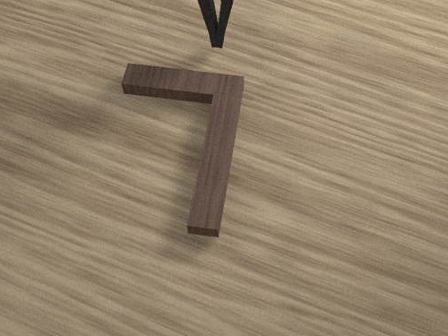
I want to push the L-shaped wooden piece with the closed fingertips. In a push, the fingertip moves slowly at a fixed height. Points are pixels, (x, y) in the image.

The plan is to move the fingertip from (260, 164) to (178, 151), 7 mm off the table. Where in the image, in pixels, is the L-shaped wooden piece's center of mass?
(200, 124)

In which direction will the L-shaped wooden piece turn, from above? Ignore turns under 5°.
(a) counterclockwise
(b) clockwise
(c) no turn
b
